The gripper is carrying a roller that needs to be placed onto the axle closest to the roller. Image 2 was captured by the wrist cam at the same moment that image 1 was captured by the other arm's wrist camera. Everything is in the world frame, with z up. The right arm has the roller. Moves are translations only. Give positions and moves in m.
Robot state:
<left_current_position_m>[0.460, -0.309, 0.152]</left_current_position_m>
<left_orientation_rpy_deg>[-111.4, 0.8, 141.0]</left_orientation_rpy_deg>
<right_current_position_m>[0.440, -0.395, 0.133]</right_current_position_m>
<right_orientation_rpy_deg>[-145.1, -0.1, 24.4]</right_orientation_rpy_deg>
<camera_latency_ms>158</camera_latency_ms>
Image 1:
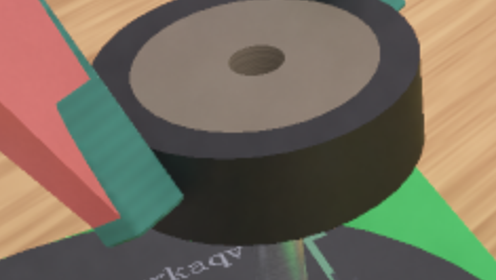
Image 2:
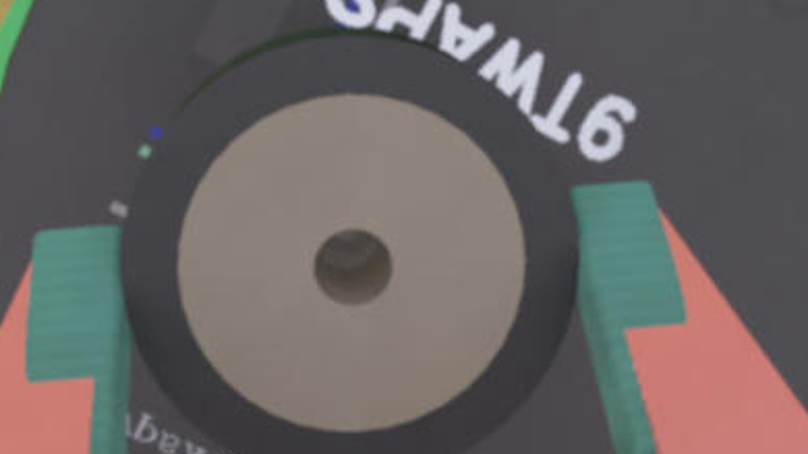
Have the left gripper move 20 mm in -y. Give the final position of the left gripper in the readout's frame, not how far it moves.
[0.460, -0.329, 0.152]
